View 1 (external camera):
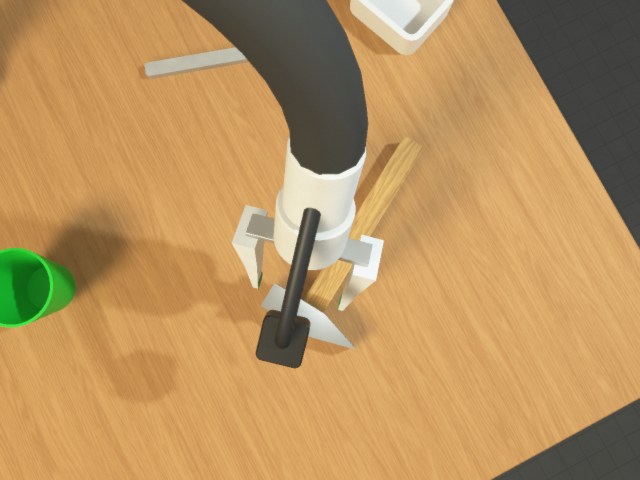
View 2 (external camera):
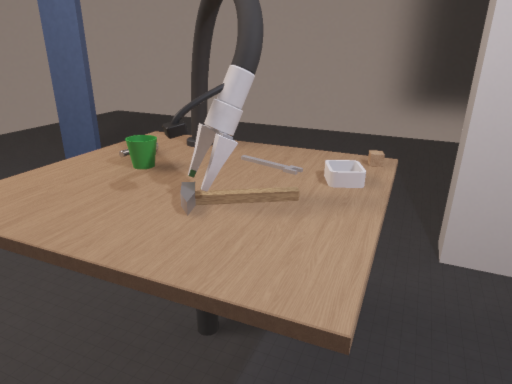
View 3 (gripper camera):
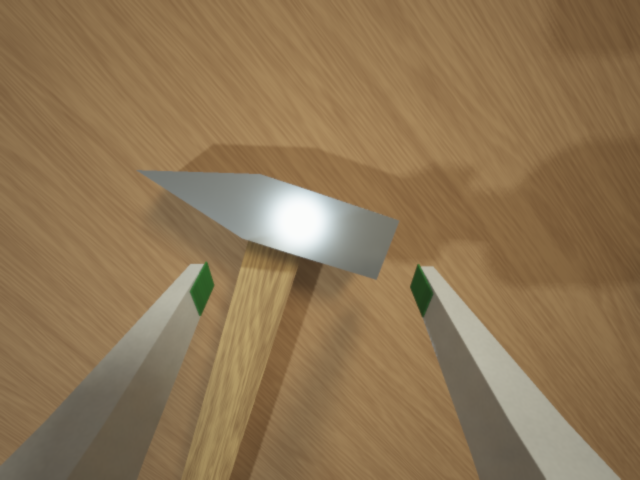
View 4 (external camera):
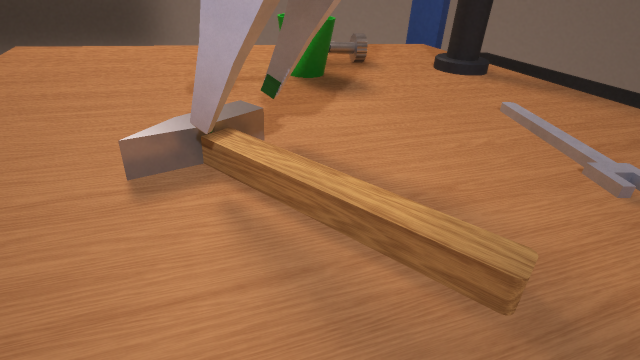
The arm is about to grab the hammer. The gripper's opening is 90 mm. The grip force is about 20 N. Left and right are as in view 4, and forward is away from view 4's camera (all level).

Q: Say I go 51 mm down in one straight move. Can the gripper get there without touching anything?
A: No
